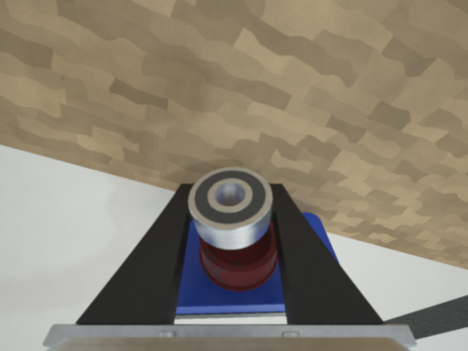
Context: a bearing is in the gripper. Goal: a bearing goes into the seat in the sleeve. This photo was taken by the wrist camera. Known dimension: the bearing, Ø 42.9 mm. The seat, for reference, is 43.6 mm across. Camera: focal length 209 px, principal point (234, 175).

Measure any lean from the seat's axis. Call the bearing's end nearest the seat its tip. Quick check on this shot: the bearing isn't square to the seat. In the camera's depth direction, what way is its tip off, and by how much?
Away from the camera, 4°
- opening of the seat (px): (238, 233)
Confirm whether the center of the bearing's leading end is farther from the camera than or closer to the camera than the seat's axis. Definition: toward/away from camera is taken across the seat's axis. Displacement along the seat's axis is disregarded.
closer
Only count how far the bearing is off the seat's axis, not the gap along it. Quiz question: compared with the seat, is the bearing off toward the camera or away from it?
Toward it
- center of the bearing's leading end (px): (232, 214)
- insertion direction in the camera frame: [0.00, 0.78, 0.63]
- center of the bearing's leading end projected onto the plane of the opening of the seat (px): (232, 238)
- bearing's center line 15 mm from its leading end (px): (230, 196)
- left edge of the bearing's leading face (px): (195, 215)
